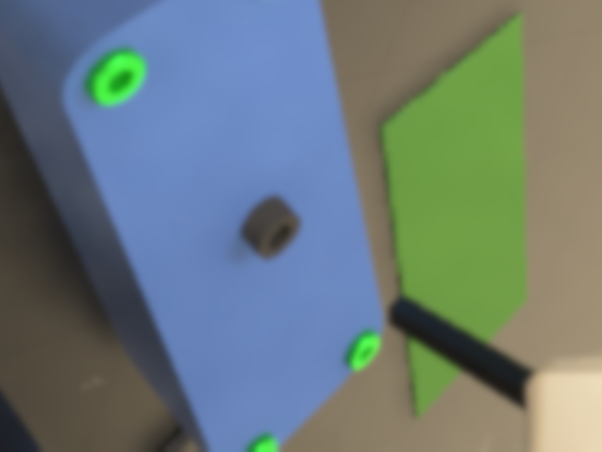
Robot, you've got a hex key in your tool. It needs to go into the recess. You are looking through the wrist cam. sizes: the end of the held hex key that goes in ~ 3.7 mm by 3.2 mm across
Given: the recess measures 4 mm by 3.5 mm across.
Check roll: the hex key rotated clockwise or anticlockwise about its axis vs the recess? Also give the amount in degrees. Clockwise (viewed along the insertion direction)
Hard to tell from this view: somewhere between 29° clockwise and 12° anticlockwise. I'd look again from closer, or from another side.
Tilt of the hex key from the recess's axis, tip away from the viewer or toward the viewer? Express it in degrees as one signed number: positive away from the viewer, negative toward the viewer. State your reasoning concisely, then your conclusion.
If it were straight, the hex key would be seen about 65° from end-on
It's seen about 40° from end-on
Its back end leans 65 - 40 = 25° toward the viewer, so its tip points away from the viewer
Answer: +25
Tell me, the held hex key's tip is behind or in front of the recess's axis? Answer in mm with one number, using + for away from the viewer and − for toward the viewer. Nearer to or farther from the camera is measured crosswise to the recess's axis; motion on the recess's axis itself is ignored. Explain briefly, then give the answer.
Tip at (398, 310), recess at (280, 237)
Gap along the axis ≈ 30.3 mm
Pushed straight in, it lands at (244, 156)
Its miss has a component of 81.3 px toward the viewer
Scale that way ≈ 4.05 px/mm
Offset = 81.3 / 4.05 = 20.1 mm
Answer: -20.1
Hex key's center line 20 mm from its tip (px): (508, 377)
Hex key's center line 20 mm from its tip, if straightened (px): (524, 437)
